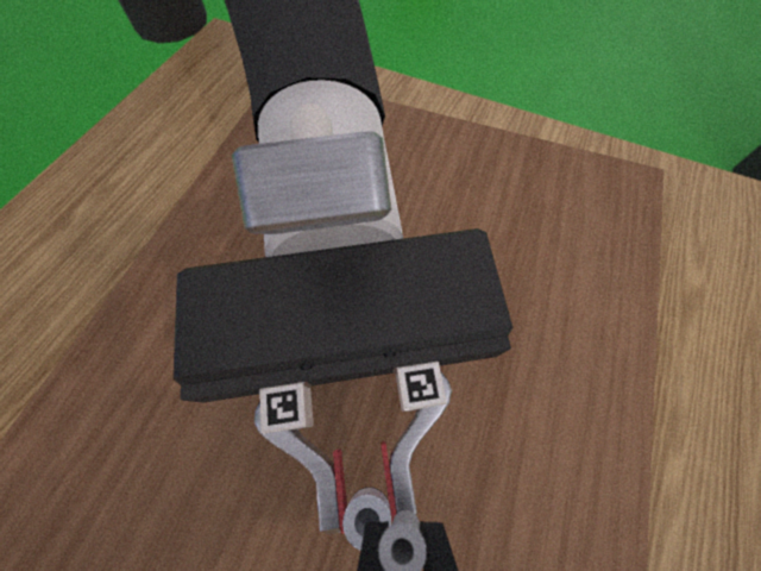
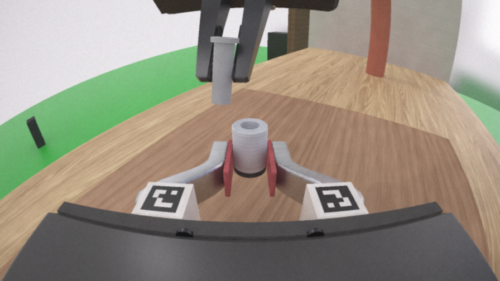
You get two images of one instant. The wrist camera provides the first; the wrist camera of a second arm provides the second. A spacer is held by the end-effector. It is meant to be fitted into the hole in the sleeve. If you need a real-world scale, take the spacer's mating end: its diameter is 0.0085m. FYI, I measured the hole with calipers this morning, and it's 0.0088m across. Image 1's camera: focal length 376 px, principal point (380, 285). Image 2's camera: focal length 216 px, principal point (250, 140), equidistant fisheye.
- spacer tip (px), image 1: (406, 525)
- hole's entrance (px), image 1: (367, 522)
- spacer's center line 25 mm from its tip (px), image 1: (402, 547)
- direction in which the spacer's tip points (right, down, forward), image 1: [0.10, 0.37, 0.93]
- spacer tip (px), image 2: (221, 101)
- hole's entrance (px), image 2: (249, 125)
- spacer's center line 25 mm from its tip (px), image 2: (224, 44)
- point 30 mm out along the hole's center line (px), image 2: (249, 58)
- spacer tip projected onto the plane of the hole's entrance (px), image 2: (222, 124)
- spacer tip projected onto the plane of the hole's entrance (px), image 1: (404, 518)

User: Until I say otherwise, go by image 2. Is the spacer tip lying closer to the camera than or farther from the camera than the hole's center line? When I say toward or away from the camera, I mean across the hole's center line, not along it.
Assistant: farther

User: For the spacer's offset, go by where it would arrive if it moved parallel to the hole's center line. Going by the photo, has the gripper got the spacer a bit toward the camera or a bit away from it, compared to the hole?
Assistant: A bit away from the camera, 2 mm.

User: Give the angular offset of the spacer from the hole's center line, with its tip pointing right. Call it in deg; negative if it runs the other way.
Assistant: -6
